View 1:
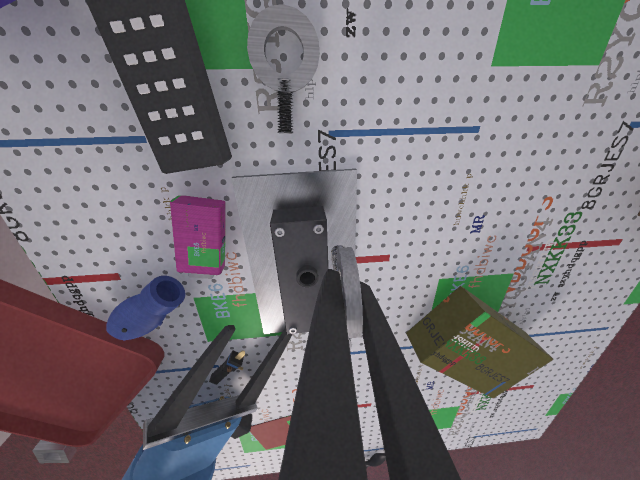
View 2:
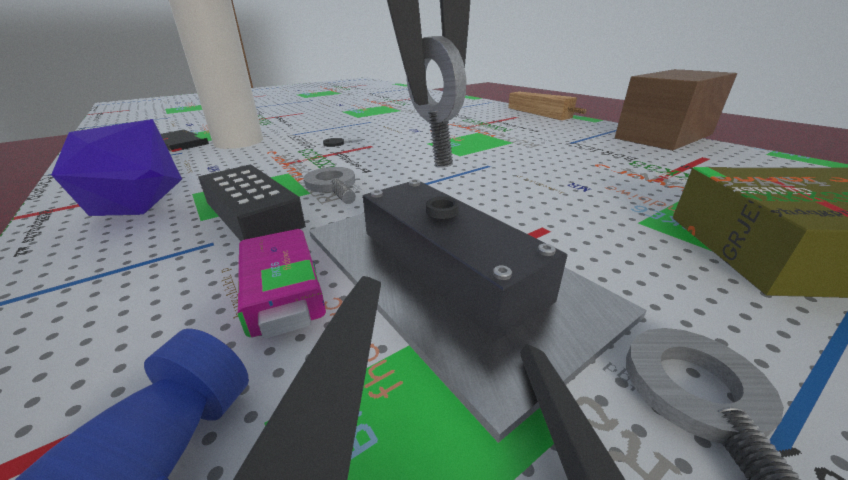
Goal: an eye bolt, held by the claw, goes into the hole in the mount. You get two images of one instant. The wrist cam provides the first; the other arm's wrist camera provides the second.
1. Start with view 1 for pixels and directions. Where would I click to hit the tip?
(338, 252)
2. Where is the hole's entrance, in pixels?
(307, 279)
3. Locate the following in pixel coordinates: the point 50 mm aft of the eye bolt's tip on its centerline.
(351, 304)
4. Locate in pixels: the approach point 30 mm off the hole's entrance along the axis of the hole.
(309, 313)
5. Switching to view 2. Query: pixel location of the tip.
(444, 165)
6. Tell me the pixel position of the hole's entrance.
(442, 202)
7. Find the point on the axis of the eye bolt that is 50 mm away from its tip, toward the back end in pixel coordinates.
(431, 58)
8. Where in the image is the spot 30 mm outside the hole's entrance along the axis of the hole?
(443, 136)
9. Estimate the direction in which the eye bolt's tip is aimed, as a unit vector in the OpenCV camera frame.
[0.15, 0.89, 0.43]
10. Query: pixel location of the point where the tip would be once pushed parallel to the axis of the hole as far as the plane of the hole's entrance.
(443, 178)
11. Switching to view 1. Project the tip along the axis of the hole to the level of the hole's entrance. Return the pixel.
(337, 246)
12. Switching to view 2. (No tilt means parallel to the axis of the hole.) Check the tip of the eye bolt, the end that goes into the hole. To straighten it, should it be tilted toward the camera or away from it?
Away from it
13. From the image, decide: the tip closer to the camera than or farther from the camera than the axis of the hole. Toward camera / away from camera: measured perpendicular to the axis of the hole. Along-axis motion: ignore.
farther
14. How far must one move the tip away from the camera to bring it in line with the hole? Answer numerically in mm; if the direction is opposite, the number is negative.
-30.8
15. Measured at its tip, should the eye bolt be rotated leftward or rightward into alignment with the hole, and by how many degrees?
Leftward, 8°
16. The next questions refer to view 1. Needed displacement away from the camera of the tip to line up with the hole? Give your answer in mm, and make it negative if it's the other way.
21.3
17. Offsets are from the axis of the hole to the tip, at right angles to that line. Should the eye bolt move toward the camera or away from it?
away
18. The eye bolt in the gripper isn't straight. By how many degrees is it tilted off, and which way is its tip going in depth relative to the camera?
8°, tip away from the camera
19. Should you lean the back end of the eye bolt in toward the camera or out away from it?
away
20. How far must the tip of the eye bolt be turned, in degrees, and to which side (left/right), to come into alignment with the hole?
3 degrees, left
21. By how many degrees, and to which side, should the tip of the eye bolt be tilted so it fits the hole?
3° to the left
